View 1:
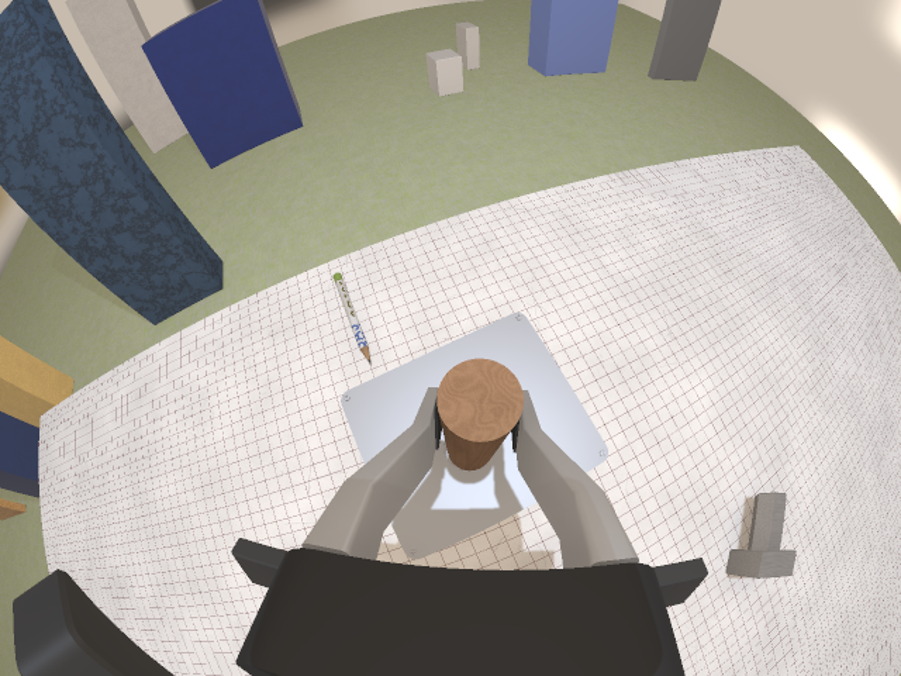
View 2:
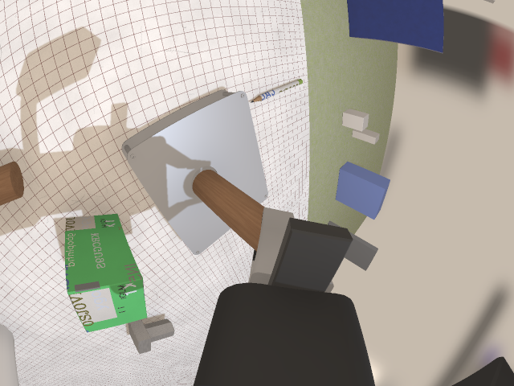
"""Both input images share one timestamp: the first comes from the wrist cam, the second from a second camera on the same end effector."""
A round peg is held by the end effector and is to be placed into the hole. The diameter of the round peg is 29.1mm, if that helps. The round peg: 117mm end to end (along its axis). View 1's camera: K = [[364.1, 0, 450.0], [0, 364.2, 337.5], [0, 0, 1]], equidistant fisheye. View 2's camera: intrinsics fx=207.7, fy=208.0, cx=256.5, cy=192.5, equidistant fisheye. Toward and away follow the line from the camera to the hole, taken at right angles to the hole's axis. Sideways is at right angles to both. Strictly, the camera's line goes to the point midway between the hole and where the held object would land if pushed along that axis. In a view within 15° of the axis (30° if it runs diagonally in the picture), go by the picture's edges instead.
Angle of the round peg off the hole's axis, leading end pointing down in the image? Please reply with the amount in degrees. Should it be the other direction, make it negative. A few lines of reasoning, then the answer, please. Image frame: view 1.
Leading end at (470, 448)
50 mm back along its center line: (473, 434)
If it were straight, that would be at (469, 434)
The difference has a component of 0.4 px down in the image
At about 1.92 px/mm, that's 0.4 / 1.92 = 0.2 mm
Its back end leans asin(0.2 / 50) = 0° that way
Answer: 0
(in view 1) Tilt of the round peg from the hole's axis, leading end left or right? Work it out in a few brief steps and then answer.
Leading end at (470, 448)
50 mm back along its center line: (473, 434)
If it were straight, that would be at (469, 434)
The difference has a component of 3.8 px right
At about 1.97 px/mm, that's 3.8 / 1.97 = 1.9 mm
Its back end leans asin(1.9 / 50) = 2° that way, so its leading end points left
Answer: Left
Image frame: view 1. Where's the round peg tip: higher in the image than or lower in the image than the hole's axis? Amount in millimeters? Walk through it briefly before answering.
Leading end at (470, 448), hole at (467, 448)
Gap along the axis ≈ 2.4 mm
Pushed straight in, it lands at (470, 448)
Its miss has a component of 1.0 px down in the image
Scale that way ≈ 1.51 px/mm
Offset = 1.0 / 1.51 = 0.7 mm
Answer: Lower, 0.7 mm
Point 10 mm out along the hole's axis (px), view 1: (467, 445)
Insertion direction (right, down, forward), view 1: [0.06, 0.43, 0.90]
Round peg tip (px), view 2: (205, 183)
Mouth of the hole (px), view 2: (205, 180)
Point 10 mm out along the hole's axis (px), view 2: (210, 184)
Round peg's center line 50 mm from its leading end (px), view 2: (236, 209)
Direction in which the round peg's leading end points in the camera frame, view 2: [-0.67, -0.44, 0.60]
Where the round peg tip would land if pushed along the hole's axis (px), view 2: (204, 182)
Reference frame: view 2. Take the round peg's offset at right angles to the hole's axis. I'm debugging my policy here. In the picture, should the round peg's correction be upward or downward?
Upward
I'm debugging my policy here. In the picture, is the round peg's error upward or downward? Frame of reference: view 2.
Downward
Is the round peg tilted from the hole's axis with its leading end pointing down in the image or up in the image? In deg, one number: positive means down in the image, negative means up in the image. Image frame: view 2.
-2
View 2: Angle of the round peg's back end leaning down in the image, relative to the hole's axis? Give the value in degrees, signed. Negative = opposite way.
2
